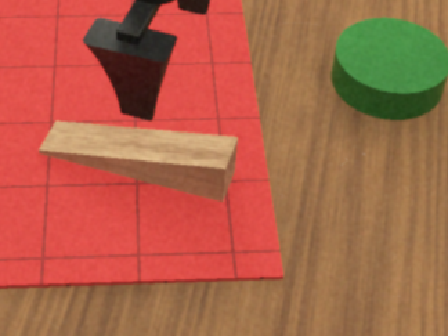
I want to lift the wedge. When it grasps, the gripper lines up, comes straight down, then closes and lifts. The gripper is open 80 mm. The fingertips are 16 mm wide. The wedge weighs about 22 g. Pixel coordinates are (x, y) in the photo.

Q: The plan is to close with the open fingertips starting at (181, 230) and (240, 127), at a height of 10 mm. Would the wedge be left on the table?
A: No
